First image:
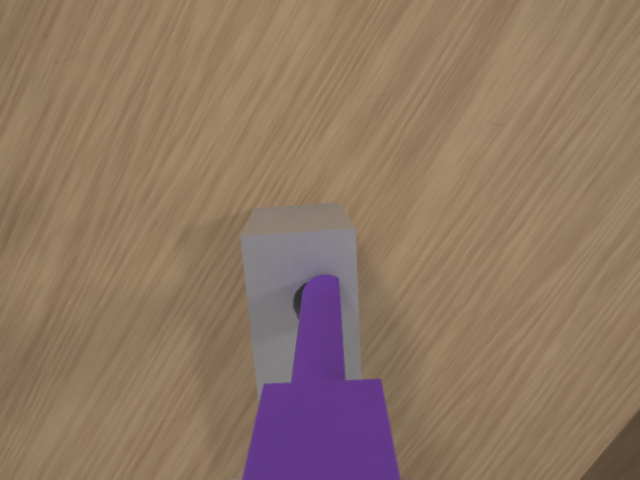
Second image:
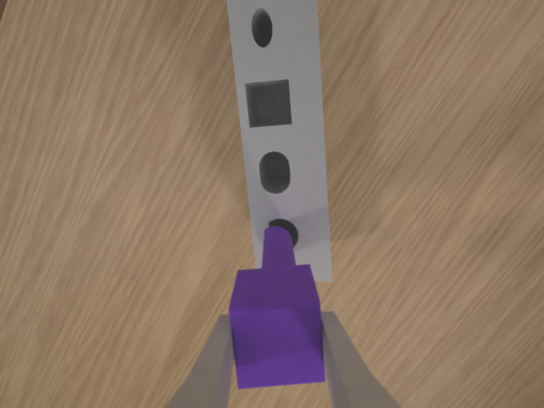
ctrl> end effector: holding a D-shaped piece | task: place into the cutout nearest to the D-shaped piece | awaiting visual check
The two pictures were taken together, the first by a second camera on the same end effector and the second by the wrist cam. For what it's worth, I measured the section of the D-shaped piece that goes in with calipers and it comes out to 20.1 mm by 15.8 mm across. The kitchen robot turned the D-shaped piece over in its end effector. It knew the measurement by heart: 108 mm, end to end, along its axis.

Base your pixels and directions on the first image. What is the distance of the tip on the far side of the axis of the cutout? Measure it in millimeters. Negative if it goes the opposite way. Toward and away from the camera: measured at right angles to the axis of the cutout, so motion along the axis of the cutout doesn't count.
-3

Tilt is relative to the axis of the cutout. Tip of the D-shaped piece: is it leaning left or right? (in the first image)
Right.

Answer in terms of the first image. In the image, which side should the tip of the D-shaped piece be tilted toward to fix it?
Left

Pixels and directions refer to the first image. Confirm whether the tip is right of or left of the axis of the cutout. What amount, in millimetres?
Right, 4 mm

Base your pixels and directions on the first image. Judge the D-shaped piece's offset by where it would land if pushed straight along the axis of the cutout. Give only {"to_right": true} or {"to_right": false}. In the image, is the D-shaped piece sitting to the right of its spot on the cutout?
{"to_right": true}

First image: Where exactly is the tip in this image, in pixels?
(326, 296)

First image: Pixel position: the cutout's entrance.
(318, 303)

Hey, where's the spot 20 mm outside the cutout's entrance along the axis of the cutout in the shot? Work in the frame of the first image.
(321, 325)

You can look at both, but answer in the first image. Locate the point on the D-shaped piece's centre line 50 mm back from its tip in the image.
(325, 367)

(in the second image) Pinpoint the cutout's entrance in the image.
(280, 235)

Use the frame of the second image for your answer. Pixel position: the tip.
(275, 242)

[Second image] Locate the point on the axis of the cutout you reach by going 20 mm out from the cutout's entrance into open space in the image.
(278, 248)

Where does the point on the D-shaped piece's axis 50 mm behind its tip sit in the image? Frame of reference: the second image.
(276, 274)

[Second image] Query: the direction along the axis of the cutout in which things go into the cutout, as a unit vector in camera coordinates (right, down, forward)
[0.06, -0.25, 0.97]

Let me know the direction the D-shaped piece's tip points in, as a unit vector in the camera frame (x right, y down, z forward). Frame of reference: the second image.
[-0.01, -0.19, 0.98]

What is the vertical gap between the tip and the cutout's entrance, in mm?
1 mm

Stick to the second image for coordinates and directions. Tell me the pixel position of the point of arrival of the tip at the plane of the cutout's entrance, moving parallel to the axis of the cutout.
(275, 241)

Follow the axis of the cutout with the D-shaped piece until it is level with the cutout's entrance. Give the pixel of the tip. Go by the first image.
(326, 295)

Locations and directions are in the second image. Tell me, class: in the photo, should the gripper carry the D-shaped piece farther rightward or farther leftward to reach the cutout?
It should carry it farther rightward.

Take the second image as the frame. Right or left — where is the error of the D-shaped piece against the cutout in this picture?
Left
